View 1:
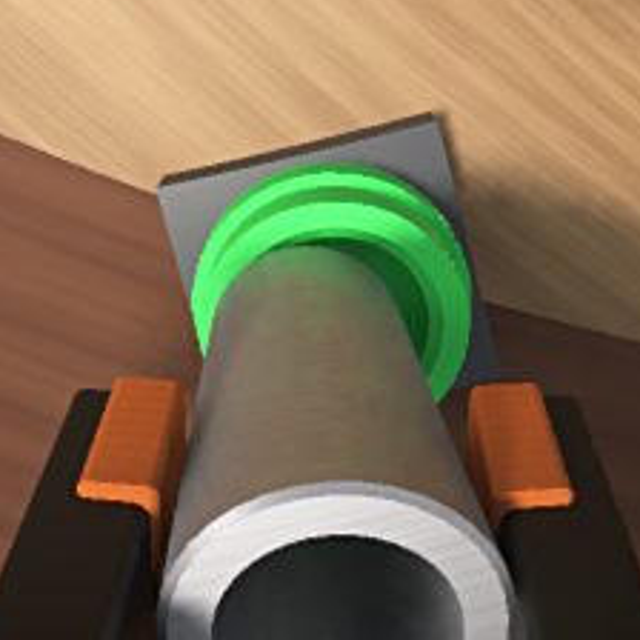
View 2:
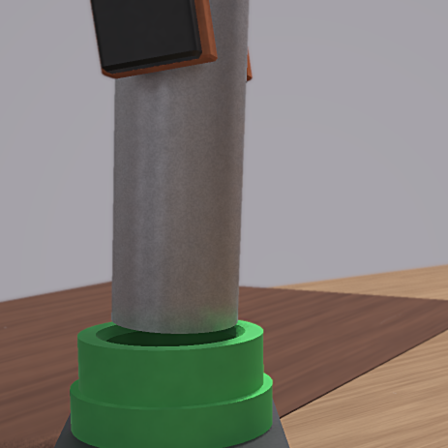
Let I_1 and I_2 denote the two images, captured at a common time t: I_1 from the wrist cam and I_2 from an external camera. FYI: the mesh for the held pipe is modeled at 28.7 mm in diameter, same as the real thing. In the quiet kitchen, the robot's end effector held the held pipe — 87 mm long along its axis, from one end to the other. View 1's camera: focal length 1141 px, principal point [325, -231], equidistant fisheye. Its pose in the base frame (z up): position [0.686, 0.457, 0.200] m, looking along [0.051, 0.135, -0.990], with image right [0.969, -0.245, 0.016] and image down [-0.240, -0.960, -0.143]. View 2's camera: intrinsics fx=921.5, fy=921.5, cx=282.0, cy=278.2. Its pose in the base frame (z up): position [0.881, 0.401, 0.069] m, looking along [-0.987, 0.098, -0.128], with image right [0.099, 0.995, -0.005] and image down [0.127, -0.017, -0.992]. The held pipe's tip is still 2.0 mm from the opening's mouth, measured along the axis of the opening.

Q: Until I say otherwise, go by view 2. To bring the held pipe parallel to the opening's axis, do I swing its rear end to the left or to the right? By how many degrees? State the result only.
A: 2° left
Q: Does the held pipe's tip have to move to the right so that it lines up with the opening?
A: no
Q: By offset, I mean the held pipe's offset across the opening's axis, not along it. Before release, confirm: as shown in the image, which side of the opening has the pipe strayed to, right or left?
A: Right
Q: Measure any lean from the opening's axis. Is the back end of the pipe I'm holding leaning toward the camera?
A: Yes.
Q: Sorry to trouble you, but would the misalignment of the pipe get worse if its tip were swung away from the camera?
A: Yes
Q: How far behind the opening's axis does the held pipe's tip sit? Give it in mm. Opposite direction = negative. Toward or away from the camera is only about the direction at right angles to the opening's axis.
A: 4.3
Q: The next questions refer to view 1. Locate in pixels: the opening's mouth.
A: [334, 329]
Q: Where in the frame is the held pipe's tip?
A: [305, 335]
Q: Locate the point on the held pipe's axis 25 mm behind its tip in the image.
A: [311, 390]
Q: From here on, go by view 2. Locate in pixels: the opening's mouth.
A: [171, 331]
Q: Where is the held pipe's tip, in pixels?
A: [175, 319]
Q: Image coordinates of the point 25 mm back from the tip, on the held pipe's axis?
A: [177, 210]
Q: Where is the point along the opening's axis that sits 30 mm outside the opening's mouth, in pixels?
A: [168, 197]
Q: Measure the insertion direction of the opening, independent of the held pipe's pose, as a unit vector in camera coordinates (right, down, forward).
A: [0.00, 0.99, 0.13]
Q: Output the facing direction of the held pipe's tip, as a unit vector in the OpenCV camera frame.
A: [-0.04, 0.99, 0.16]
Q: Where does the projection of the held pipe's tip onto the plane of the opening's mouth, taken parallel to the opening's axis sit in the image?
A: [175, 328]
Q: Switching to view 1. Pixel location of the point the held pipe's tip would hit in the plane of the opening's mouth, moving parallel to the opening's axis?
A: [305, 331]
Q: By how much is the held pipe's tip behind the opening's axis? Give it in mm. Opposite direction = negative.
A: 0.2
